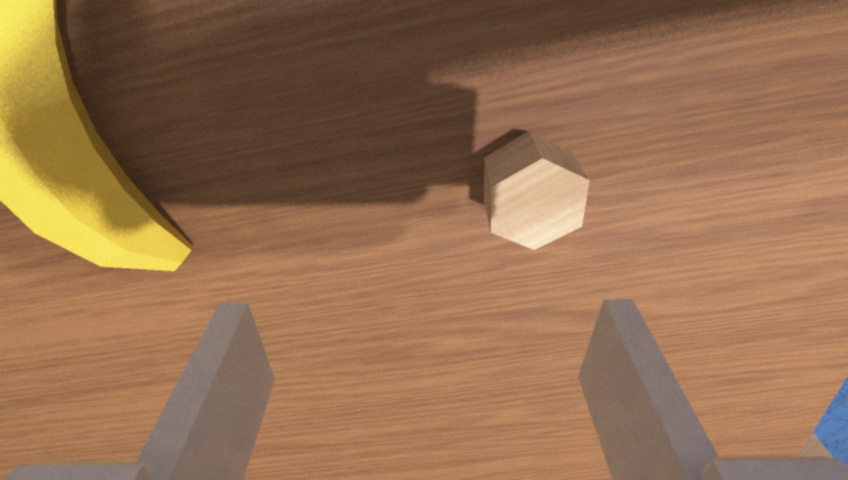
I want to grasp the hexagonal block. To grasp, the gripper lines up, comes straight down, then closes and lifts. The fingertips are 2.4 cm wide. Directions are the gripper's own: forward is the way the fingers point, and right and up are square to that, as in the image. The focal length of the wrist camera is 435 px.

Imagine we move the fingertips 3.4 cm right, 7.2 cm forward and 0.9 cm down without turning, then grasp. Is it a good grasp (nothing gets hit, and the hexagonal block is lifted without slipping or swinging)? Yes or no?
Yes
